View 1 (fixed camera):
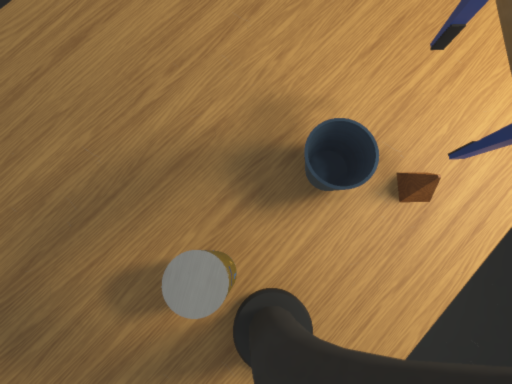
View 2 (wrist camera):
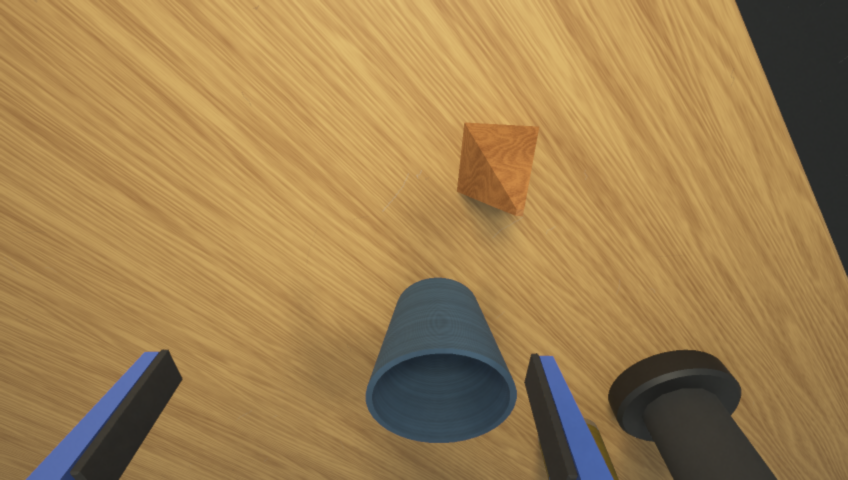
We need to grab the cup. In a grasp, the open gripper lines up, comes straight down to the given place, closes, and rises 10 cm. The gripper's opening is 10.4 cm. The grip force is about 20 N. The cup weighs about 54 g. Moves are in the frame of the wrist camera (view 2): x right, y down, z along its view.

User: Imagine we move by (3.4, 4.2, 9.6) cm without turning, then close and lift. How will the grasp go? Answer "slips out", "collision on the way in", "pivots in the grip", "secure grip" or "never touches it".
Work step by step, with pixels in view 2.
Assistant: Open fingertips: (351, 383) and (541, 385)
Their height above the table: 6.1 cm
Way in: clear.
The fingers overlap it by 0.9 cm from their tips.
Width at the pads: 7.9 cm
Once gripped, the pads press on it head-on.
Weight: about 54 g
Center of mass: (438, 345), 0.2 cm horizontally from the middle of where it's gripped
The pads can hold that.
Answer: secure grip
